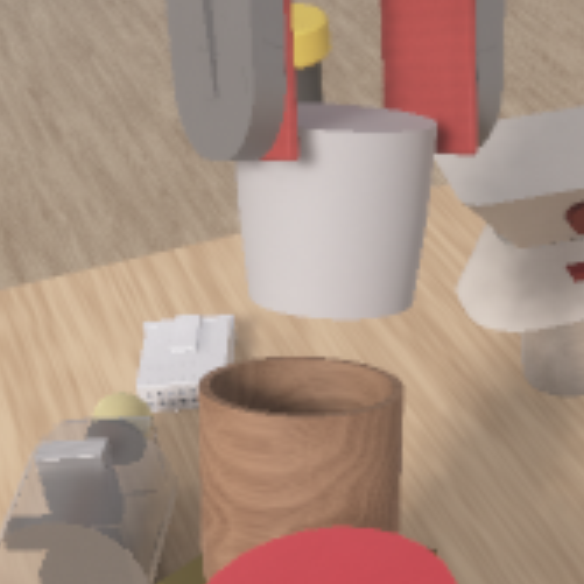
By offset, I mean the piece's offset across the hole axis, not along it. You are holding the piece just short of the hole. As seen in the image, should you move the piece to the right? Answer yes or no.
No
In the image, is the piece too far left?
No
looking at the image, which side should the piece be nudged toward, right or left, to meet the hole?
left
